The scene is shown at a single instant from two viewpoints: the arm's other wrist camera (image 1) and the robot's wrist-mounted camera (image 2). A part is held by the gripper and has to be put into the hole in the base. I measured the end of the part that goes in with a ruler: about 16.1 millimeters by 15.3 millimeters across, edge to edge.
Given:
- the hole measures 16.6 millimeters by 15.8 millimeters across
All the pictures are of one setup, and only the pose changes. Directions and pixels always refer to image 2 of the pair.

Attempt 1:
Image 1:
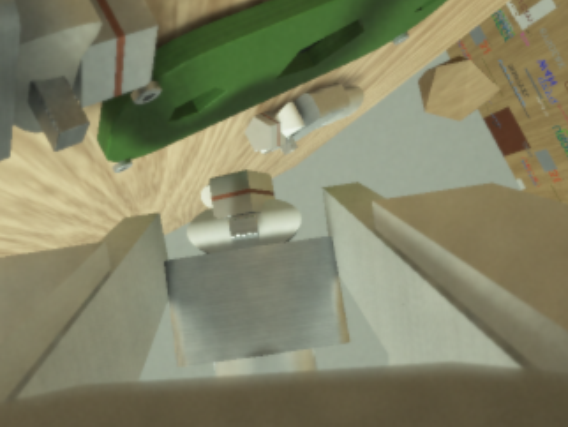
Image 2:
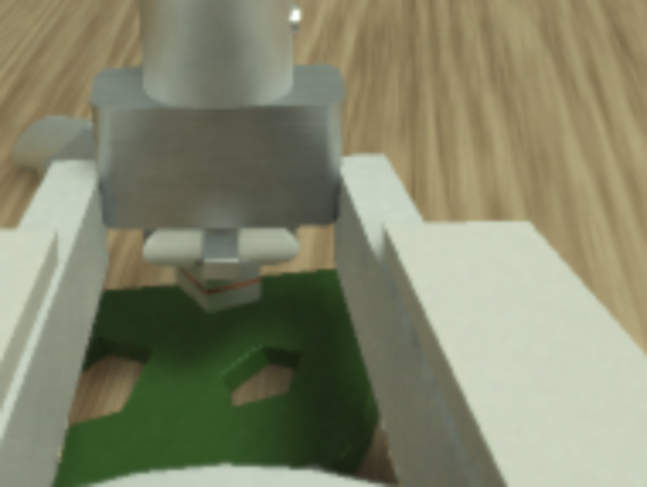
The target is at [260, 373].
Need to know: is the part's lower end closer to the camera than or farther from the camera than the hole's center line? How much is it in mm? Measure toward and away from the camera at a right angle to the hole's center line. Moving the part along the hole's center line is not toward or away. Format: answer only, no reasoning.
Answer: 1.7 mm farther
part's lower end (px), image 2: [221, 283]

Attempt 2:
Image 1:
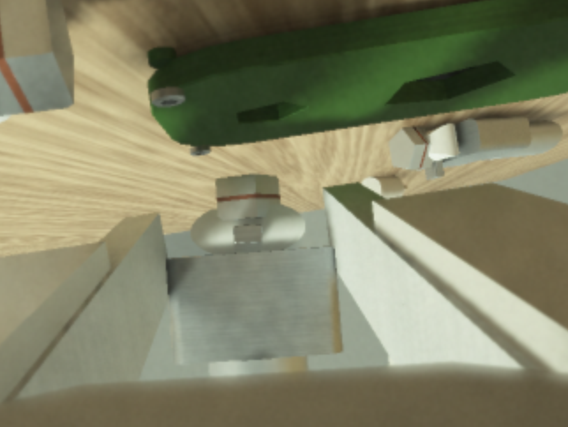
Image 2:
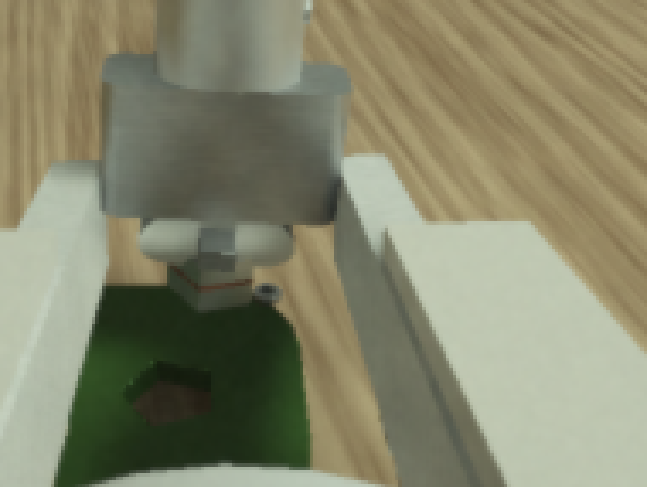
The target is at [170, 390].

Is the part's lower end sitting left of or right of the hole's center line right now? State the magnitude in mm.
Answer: 8.2 mm right

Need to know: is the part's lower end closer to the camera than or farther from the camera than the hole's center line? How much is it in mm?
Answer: 14.2 mm farther
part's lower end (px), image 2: [212, 286]

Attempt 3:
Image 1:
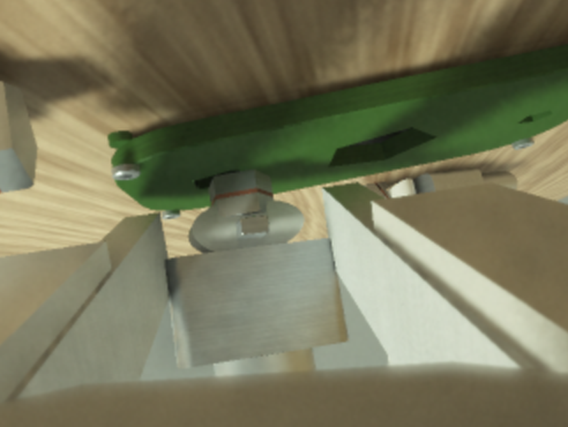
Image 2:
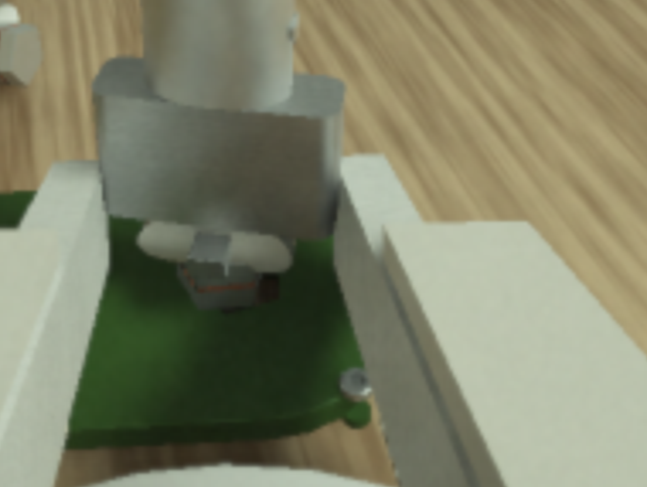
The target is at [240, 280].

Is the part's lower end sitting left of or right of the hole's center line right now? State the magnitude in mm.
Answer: 3.5 mm left

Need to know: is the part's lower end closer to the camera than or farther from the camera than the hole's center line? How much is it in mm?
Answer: 0.9 mm closer
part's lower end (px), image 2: [221, 283]

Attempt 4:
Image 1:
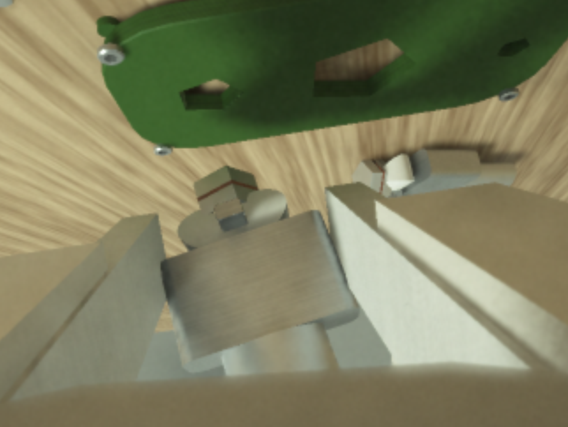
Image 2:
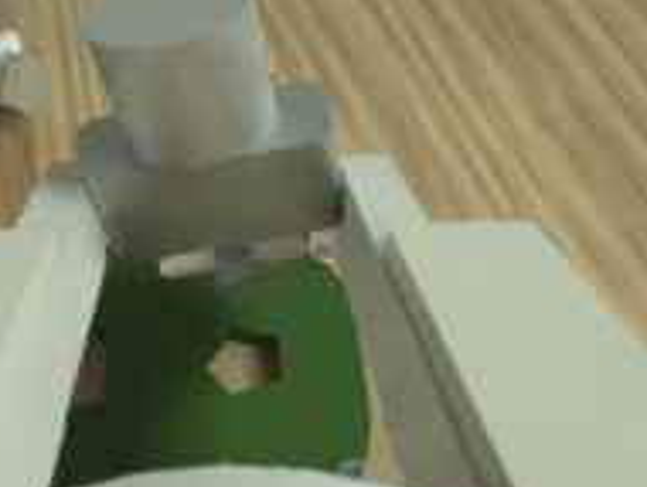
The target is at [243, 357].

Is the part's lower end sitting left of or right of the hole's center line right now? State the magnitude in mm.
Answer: 0.1 mm left

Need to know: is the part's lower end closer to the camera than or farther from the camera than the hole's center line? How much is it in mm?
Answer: 3.4 mm farther
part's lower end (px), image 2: [243, 268]

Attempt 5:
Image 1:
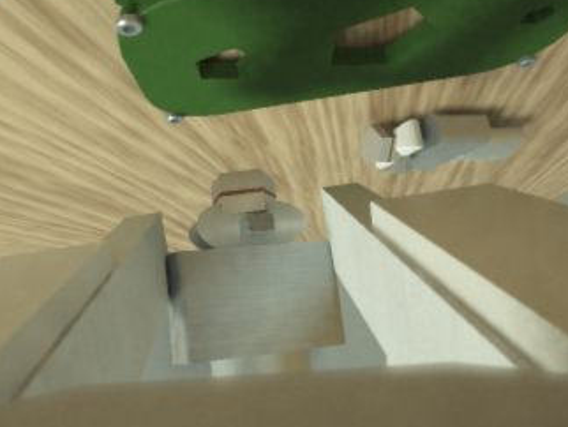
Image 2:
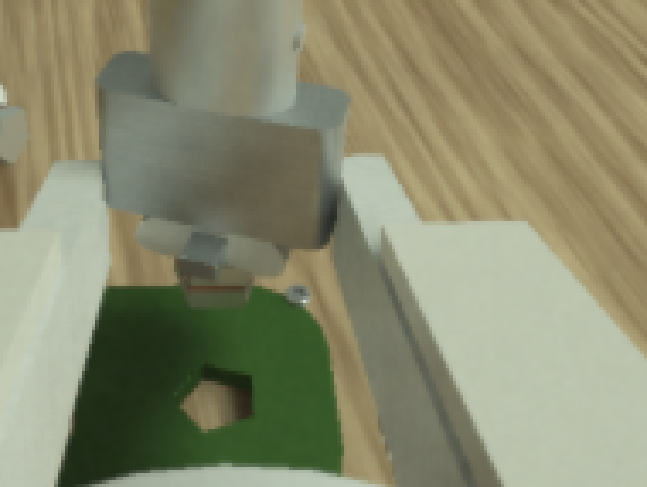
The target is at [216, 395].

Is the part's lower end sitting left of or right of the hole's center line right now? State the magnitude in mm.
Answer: 0.5 mm right

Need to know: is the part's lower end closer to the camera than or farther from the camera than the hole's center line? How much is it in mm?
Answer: 2.1 mm farther
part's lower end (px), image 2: [216, 282]

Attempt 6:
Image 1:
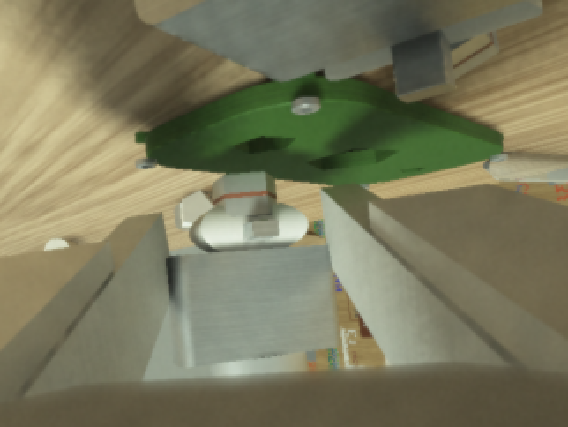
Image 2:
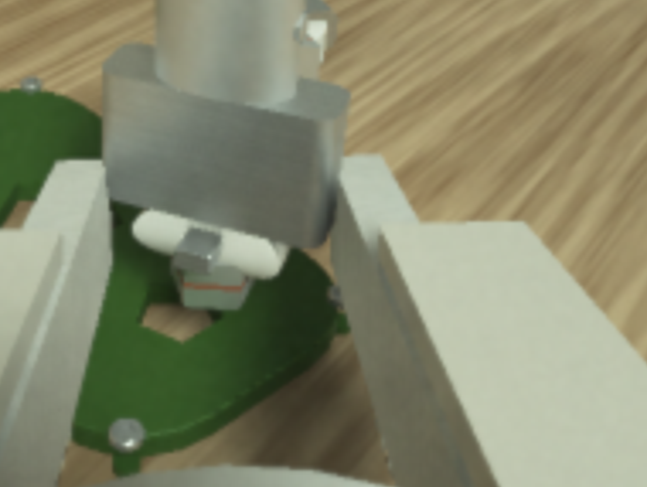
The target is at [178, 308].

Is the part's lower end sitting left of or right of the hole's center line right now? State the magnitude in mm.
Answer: 6.3 mm right

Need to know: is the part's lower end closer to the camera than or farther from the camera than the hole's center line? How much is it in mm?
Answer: 2.9 mm closer
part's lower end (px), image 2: [213, 285]
